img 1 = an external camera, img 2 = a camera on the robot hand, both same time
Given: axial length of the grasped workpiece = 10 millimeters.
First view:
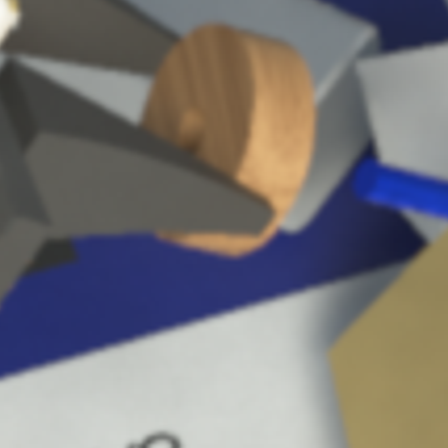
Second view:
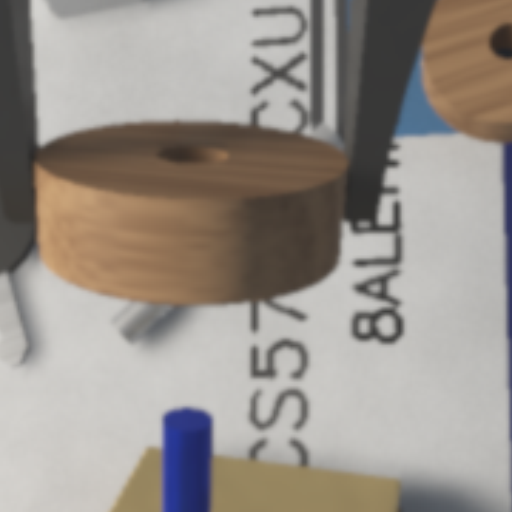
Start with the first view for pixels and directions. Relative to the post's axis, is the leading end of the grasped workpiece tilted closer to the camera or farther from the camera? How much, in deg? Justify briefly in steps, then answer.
If it were straight, the grasped workpiece would be seen about 59° from end-on
It's seen about 59° from end-on
Its rear end leans 59 - 59 = 0°
Answer: 0°
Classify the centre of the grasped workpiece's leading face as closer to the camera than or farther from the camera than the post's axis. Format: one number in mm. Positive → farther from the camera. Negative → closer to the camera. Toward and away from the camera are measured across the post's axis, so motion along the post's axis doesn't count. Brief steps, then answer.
The first view: leading end at (253, 146), post at (366, 179)
The second view: leading end at (190, 252), post at (187, 418)
Let g be the gap along the axis, d the offset away from the first view's camera, and s the offset downward in the first view
s ≈ -0.5 mm
In the first view it looks 17.0 mm out along the axis: 0.84 g + 0.54 d = 17.0
In the second view it looks 0.0 mm across the axis (right is positive): 0.85 d - 0.53 s = 0.0
Solving: g = 20.4 mm, d = -0.3 mm
Answer: -0.3
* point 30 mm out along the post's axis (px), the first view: (195, 135)
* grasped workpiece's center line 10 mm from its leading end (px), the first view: (195, 131)
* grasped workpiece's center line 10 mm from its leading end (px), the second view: (192, 159)
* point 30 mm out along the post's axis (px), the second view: (191, 161)
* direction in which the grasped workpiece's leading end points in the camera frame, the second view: [-0.02, 0.89, 0.46]
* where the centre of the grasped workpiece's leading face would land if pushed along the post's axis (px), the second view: (188, 421)
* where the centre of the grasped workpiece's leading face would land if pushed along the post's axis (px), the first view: (368, 176)
